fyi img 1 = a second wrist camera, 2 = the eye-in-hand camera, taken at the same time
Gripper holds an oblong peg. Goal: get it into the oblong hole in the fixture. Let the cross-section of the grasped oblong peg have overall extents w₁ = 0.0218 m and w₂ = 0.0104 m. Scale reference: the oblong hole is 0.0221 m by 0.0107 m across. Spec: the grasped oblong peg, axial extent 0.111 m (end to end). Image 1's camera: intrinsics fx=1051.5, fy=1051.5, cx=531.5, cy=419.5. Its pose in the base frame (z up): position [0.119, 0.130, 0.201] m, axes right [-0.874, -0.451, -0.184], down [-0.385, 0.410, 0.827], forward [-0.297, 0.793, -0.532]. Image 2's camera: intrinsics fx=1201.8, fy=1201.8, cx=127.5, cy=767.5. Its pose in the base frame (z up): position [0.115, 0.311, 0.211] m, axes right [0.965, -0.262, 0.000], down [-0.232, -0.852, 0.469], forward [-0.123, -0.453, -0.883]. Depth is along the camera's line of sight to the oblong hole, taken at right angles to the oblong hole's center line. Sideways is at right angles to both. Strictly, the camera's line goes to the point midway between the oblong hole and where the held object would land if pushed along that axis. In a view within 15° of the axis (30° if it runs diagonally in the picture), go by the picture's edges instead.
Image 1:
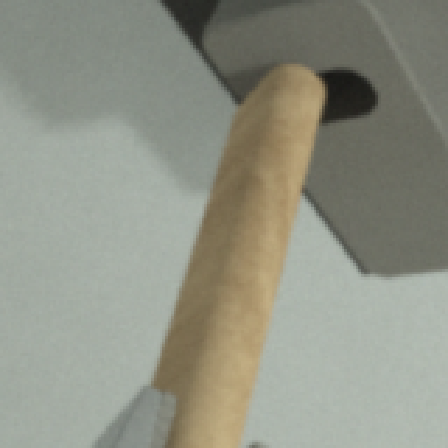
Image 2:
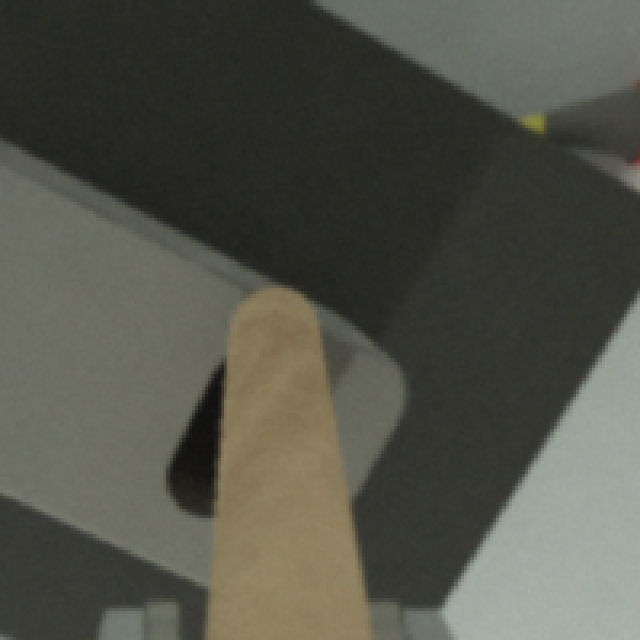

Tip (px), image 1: (279, 106)
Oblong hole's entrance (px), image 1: (322, 98)
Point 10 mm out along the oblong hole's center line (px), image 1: (305, 136)
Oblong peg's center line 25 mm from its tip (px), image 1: (251, 205)
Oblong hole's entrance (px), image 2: (228, 436)
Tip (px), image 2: (271, 382)
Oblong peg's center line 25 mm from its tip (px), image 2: (273, 449)
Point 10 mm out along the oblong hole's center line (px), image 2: (235, 455)
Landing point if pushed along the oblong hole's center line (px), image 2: (269, 380)
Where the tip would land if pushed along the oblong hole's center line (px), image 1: (281, 101)

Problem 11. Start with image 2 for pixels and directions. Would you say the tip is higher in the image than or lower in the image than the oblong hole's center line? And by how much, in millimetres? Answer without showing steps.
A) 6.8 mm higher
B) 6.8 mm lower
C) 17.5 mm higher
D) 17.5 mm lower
A

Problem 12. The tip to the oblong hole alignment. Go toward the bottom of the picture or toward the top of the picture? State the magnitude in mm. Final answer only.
6.8 mm down

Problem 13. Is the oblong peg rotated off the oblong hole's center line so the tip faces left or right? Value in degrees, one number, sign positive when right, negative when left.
5.2

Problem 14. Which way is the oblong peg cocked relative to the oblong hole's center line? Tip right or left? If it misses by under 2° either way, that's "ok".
Right

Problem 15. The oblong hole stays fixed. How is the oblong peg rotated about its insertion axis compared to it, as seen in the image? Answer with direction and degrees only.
counterclockwise 25.4 degrees

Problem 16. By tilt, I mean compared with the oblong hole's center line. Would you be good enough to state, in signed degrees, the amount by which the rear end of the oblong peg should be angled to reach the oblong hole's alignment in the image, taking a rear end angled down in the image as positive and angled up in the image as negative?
-5.3°
